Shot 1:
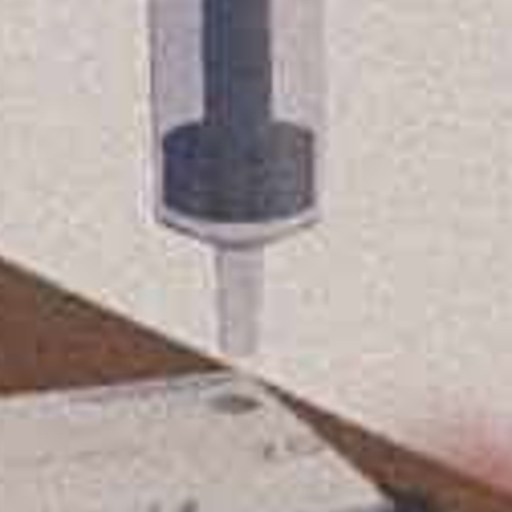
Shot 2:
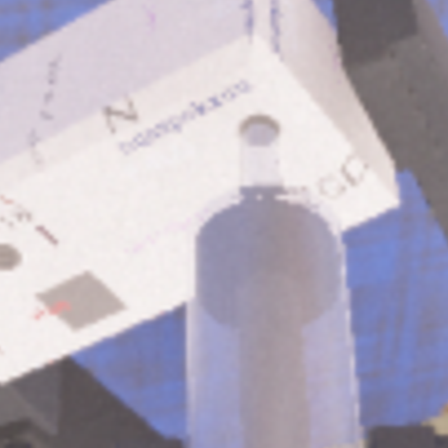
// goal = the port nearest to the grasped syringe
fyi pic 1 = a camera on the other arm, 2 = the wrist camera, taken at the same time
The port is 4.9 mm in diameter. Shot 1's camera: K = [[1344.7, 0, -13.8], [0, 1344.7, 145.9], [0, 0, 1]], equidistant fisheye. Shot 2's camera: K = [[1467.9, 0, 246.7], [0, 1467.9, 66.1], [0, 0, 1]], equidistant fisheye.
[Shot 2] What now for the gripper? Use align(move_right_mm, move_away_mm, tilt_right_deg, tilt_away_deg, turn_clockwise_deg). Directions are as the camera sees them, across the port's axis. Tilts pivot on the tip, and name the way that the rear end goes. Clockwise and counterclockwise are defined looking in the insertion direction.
align(0.0, 3.0, -1, -5, 0)
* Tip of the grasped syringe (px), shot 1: x=239, y=350
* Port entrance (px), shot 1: x=233, y=403
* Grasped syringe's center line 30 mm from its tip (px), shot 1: x=236, y=34
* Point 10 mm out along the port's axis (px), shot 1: x=234, y=301
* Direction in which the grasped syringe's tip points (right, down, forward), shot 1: [0.06, 0.97, 0.25]
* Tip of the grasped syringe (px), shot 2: x=259, y=136
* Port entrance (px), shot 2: x=259, y=130
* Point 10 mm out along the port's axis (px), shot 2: x=261, y=194
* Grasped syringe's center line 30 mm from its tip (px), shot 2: x=271, y=369
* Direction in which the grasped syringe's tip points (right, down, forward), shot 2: [-0.03, -0.69, 0.72]
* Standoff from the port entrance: 4 mm
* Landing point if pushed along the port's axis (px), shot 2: x=258, y=109
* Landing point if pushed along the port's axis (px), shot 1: x=239, y=392
